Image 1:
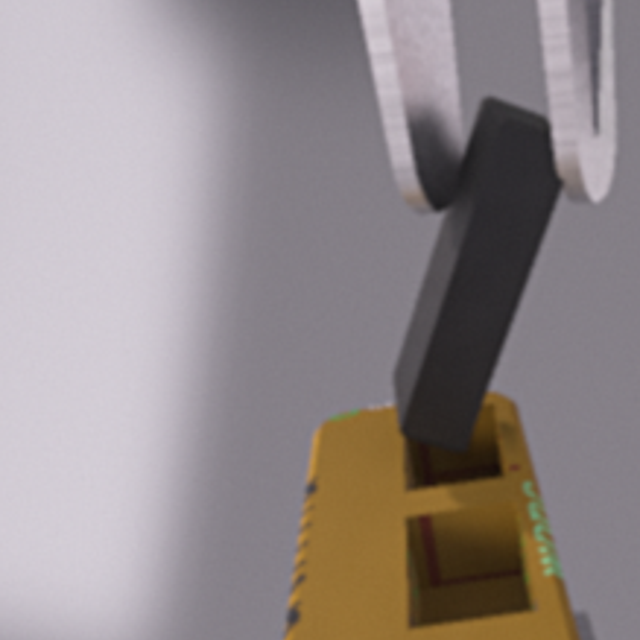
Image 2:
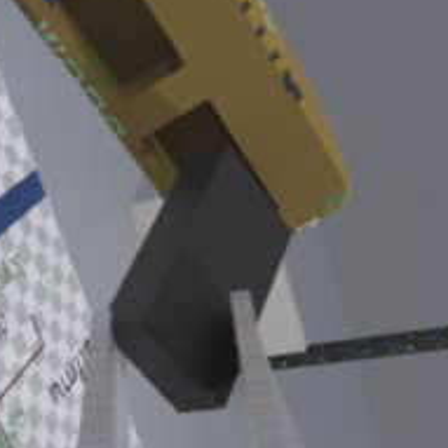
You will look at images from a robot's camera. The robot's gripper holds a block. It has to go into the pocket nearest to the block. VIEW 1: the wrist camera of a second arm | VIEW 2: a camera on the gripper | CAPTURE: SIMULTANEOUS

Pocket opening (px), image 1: (452, 444)
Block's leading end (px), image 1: (425, 417)
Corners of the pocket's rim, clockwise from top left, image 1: (402, 416), (494, 402), (510, 476), (404, 492)
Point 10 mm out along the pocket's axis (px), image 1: (442, 381)
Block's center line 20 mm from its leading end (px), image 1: (468, 292)
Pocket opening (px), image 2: (212, 175)
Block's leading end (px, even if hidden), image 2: (241, 192)
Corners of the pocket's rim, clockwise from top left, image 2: (140, 139), (208, 98), (280, 209), (215, 244)
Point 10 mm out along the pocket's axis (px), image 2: (216, 200)
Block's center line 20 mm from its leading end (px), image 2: (208, 266)
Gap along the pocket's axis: 3.1 mm
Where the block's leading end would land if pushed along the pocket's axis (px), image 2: (240, 185)
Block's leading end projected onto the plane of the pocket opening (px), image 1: (428, 435)
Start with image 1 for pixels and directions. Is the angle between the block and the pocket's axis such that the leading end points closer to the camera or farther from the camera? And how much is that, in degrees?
0 degrees
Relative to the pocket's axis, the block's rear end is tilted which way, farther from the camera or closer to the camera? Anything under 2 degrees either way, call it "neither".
neither
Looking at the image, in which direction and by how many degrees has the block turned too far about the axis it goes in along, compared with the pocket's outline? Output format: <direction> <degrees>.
counterclockwise 2
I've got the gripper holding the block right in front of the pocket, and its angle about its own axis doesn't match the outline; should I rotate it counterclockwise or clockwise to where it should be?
Rotate it 2° clockwise.
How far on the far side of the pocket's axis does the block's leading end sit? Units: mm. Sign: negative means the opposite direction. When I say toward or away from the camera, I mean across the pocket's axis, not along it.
4.9
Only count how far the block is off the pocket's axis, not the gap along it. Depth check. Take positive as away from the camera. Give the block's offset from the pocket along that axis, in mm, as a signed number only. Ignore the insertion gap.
+4.9
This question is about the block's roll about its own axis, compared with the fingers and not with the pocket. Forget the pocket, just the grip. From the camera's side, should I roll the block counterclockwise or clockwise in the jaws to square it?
clockwise
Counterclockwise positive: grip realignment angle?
-29°
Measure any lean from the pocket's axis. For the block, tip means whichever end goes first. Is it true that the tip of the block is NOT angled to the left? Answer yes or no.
no
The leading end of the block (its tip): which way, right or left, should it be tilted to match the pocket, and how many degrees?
Right, 27°
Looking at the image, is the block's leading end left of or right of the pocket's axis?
Left
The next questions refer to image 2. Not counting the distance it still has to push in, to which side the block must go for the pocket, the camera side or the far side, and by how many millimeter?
To the camera side, 3.2 mm.
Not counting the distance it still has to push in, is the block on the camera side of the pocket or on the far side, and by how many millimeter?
On the far side, 3.2 mm.
